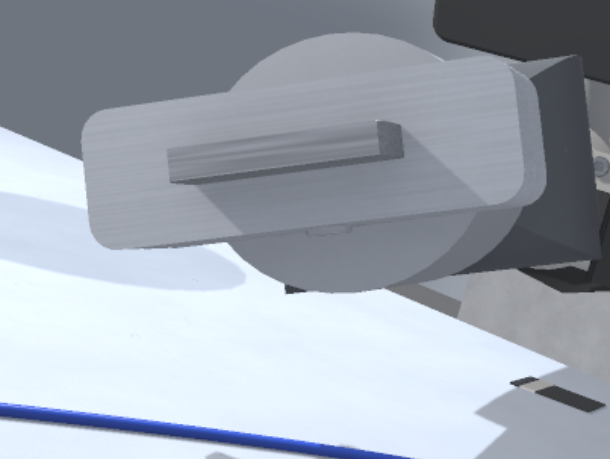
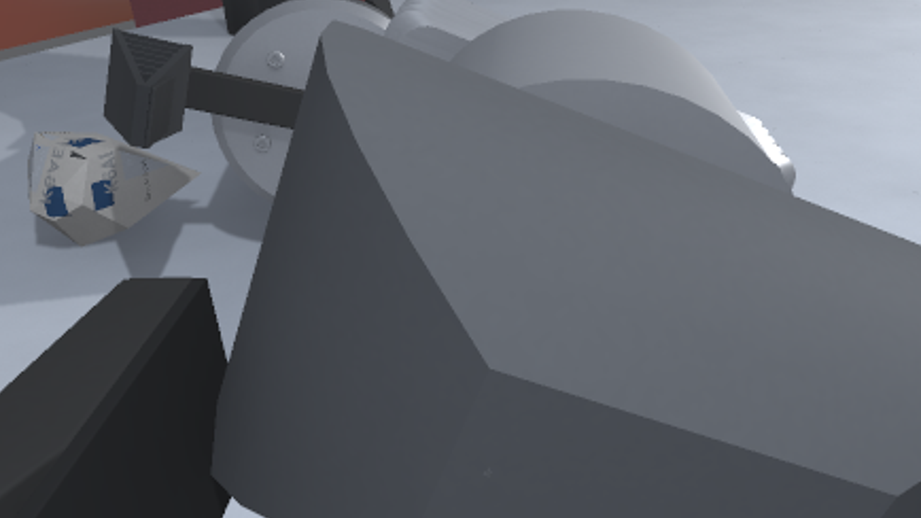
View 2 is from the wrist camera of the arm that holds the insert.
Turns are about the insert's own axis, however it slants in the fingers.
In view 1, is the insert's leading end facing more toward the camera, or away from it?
toward

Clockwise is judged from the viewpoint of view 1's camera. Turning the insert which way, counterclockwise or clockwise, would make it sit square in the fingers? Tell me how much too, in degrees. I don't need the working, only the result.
clockwise, 23.6°

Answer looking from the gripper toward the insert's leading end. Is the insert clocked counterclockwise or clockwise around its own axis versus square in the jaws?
clockwise

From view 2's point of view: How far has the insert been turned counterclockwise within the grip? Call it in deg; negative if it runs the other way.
-23.6
